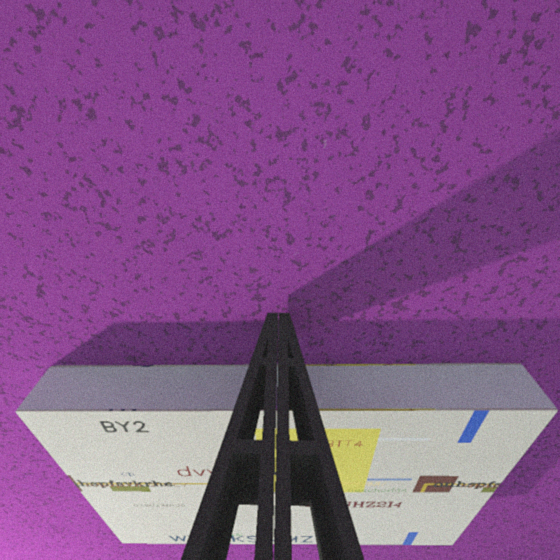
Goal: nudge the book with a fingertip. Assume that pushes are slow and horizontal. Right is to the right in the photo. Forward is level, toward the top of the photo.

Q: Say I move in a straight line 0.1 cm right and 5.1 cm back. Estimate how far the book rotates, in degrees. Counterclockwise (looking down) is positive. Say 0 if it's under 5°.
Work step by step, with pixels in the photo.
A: The push goes from [278, 330] to [280, 410].
In the photo, it goes mostly down.
The center of mass is at [284, 469]. Projected to the push's height, it's at [284, 456].
The push's line passes through the center of mass.
Pushing down, through the center of mass, slides it with almost no turn.
Answer: 0

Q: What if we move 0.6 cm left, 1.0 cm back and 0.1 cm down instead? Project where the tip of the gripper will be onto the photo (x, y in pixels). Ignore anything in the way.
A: [263, 345]

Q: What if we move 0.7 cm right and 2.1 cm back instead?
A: [294, 367]
